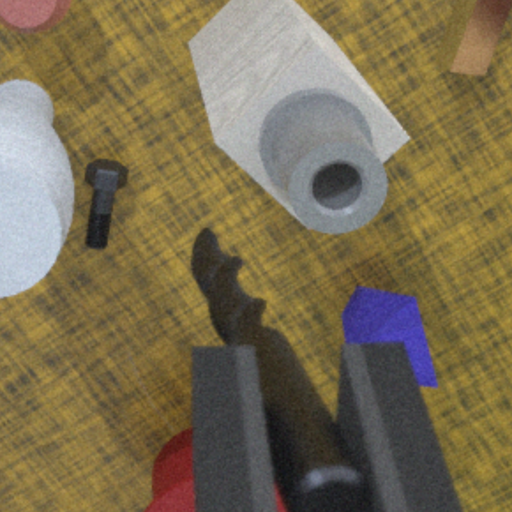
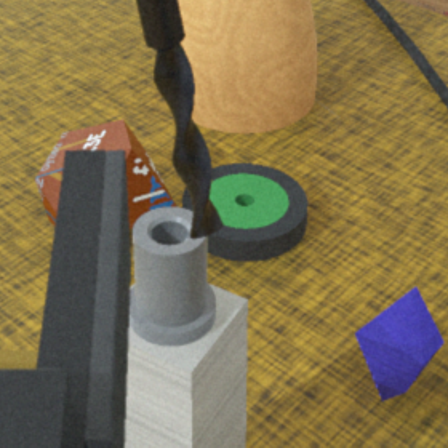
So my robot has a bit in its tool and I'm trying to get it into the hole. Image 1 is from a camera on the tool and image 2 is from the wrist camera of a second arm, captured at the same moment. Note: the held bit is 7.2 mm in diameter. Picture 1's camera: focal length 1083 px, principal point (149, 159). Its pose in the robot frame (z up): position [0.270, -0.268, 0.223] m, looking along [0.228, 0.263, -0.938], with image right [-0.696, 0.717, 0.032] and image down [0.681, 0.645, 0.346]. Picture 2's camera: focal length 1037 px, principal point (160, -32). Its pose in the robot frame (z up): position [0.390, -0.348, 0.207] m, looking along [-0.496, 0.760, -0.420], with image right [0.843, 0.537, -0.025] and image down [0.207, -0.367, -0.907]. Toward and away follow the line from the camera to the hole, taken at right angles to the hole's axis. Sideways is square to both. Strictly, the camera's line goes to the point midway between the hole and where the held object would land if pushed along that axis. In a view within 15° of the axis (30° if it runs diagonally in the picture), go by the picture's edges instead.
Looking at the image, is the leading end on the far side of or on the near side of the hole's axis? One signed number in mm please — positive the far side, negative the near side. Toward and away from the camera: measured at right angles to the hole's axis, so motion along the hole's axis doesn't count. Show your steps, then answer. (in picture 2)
Picture 2: leading end at (206, 230), hole at (169, 230)
Picture 1: leading end at (209, 250), hole at (338, 188)
Let g be the gap along the axis, d the offset away from picture 2's camera, and s the offset to the right in picture 2
s ≈ 7.5 mm
In picture 2 it looks -0.2 mm out along the axis: 0.78 g + 0.63 d - 0.01 s = -0.2
In picture 1 it looks -20.9 mm across the axis (right is positive): 0.75 d - 0.66 s = -20.9
Solving: g = 17.0 mm, d = -21.3 mm
Final answer: -21.3
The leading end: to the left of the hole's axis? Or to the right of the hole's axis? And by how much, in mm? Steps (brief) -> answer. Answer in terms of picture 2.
Leading end at (206, 230), hole at (169, 230)
Gap along the axis ≈ 17.1 mm
Pushed straight in, it lands at (207, 299)
Its miss has a component of 36.0 px right
Scale that way ≈ 4.81 px/mm
Offset = 36.0 / 4.81 = 7.5 mm
Final answer: 7.5 mm right
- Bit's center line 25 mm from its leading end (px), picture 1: (235, 305)
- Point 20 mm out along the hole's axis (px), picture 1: (365, 239)
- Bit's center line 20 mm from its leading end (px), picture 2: (187, 144)
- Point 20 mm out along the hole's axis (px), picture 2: (167, 153)
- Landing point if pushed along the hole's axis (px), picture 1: (200, 205)
